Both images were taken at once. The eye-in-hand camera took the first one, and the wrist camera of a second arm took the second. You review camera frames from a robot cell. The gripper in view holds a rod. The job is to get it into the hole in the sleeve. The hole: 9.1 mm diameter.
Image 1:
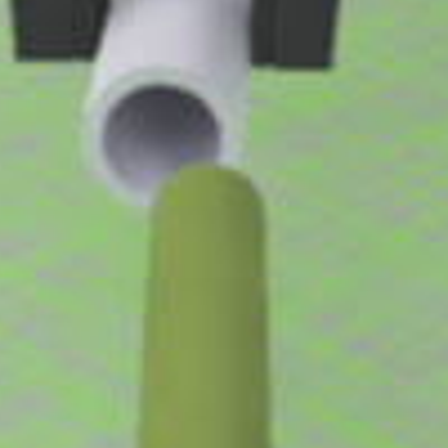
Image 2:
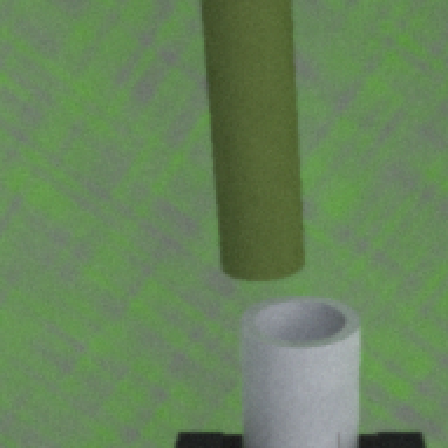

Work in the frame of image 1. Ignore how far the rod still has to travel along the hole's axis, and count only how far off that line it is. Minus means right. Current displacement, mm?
-4.2 mm

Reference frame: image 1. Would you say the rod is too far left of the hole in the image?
No

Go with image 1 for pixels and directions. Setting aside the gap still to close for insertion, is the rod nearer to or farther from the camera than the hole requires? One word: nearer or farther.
farther

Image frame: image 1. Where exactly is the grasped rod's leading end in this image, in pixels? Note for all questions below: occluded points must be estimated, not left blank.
(208, 215)

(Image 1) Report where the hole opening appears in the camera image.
(161, 140)

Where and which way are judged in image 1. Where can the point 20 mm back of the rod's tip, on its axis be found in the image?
(205, 341)

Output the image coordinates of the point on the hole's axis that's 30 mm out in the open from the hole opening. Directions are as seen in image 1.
(129, 322)

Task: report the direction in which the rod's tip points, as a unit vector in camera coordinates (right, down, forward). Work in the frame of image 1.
[0.02, -0.45, 0.89]

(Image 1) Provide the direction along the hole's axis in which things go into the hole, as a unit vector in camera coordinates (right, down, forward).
[0.06, -0.45, 0.89]

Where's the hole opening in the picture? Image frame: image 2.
(300, 320)

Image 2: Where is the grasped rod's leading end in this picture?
(263, 264)

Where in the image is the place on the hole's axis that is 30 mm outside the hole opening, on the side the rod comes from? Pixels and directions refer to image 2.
(300, 22)

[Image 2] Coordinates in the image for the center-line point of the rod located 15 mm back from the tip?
(253, 121)

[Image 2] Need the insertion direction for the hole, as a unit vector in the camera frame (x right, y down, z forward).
[0.00, 0.91, 0.41]

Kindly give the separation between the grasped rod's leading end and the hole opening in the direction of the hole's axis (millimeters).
4.3 mm

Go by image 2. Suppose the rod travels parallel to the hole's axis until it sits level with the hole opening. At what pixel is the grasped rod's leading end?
(263, 303)

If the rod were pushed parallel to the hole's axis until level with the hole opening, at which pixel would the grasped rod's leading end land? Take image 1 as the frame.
(211, 191)

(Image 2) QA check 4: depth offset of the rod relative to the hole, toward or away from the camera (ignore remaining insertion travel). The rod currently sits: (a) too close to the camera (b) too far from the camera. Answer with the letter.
b

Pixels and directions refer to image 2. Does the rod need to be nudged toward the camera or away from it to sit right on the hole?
Toward it
